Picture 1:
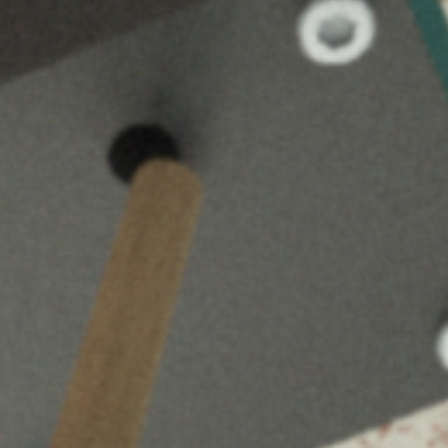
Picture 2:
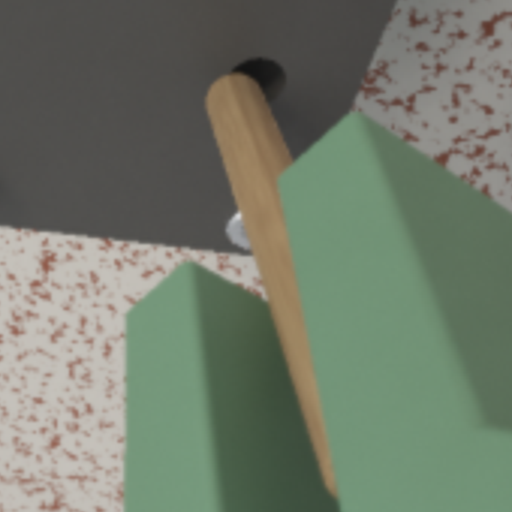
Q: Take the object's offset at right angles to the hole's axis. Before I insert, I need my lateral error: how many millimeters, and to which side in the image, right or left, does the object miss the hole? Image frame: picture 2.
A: 2.4 mm, left
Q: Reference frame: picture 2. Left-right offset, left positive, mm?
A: 2.4 mm
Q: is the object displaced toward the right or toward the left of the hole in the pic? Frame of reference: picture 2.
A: toward the left
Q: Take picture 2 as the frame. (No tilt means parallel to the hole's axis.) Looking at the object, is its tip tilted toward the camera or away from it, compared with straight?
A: away
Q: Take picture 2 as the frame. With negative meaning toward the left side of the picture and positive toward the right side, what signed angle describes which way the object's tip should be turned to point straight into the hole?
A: +4°
